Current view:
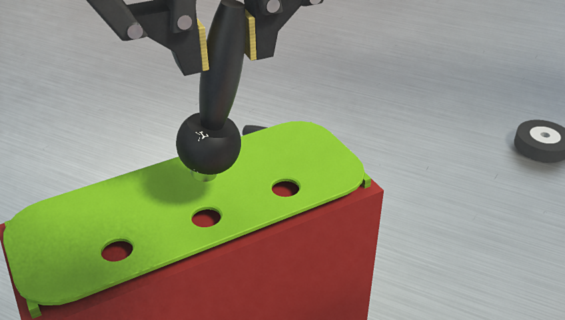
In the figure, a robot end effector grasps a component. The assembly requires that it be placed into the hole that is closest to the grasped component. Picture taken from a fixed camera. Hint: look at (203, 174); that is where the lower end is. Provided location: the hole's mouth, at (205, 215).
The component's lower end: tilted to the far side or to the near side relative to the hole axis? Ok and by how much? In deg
Near side, 3°
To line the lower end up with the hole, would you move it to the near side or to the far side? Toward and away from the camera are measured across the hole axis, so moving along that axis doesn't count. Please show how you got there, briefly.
Lower end at (203, 174), hole at (205, 215)
Gap along the axis ≈ 13.0 mm
Pushed straight in, it lands at (206, 199)
Its miss has a component of 15.9 px to the far side
Scale that way ≈ 1.74 px/mm
Offset = 15.9 / 1.74 = 9.1 mm
Final answer: Near side
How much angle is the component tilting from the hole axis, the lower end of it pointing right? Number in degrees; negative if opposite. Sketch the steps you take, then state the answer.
Lower end at (203, 174)
50 mm back along its center line: (224, 52)
If it were straight, that would be at (190, 55)
The difference has a component of 34.3 px right
At about 3.04 px/mm, that's 34.3 / 3.04 = 11.3 mm
Its tail end leans asin(11.3 / 50) = 13° that way, so its lower end points left
Final answer: -13
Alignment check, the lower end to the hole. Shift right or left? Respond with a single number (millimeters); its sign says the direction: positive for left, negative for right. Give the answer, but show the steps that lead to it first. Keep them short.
Lower end at (203, 174), hole at (205, 215)
Gap along the axis ≈ 13.0 mm
Pushed straight in, it lands at (206, 199)
Its miss has a component of 2.1 px right
Scale that way ≈ 2.62 px/mm
Offset = 2.1 / 2.62 = 0.8 mm
Final answer: +0.8
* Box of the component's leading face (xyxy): [190, 166, 215, 181]
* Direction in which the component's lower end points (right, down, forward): [-0.21, 0.82, 0.53]
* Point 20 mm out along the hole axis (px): (201, 175)
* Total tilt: 13°
